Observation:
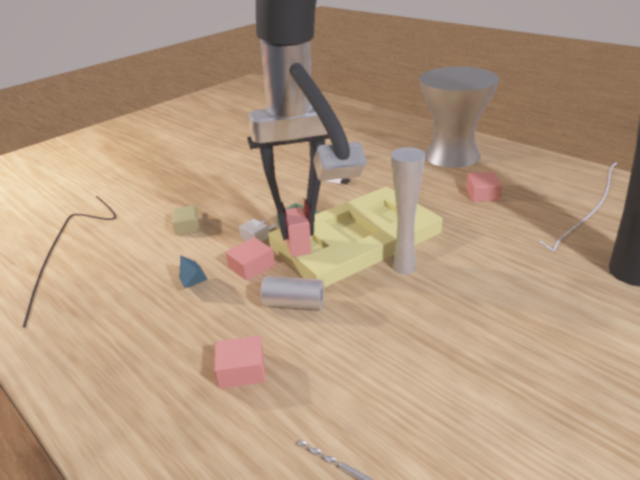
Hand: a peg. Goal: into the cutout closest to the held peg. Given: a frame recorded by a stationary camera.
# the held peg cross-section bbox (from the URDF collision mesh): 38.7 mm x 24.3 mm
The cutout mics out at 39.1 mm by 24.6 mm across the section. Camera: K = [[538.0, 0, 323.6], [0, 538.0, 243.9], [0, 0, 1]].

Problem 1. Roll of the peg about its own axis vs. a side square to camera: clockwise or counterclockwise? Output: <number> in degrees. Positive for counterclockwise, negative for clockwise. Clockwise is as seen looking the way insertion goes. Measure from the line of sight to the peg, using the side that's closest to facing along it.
8.8
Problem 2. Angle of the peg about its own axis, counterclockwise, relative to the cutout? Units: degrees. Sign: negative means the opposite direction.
-19.6
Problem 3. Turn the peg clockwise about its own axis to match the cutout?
no
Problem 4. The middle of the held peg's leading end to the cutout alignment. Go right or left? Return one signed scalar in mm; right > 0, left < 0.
17.5
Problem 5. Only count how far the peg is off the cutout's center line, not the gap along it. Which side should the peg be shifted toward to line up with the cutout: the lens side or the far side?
the far side
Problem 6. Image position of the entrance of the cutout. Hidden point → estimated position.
[312, 242]
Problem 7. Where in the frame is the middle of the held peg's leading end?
[298, 247]
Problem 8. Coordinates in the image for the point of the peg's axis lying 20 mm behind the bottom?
[297, 233]
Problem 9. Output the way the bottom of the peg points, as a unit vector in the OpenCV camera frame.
[0.06, 0.83, 0.56]
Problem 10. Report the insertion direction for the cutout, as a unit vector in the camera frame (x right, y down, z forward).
[0.06, 0.83, 0.56]
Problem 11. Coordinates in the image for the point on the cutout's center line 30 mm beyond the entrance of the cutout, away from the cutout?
[310, 221]
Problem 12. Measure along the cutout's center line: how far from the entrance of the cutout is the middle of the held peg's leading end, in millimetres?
0.1 mm
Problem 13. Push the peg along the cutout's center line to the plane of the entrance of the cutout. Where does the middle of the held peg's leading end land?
[298, 247]
